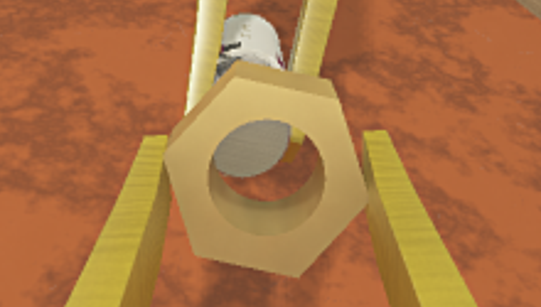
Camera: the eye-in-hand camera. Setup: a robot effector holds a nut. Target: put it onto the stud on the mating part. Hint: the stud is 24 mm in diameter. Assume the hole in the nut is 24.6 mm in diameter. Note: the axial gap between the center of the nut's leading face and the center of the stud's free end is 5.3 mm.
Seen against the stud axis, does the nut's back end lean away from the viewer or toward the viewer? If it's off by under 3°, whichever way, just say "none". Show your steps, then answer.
If it were straight, the nut would be seen about 16° from end-on
It's seen about 16° from end-on
Its back end leans 16 - 16 = 0°
So: none

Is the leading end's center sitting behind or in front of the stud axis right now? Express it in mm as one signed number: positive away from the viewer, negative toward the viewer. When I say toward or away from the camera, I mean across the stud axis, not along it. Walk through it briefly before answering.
Leading end at (265, 149), stud at (243, 132)
Gap along the axis ≈ 5.3 mm
Pushed straight on, it lands at (265, 142)
Its miss has a component of 11.6 px away from the viewer
Scale that way ≈ 4.13 px/mm
Offset = 11.6 / 4.13 = 2.8 mm
So: 2.8
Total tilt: 1°
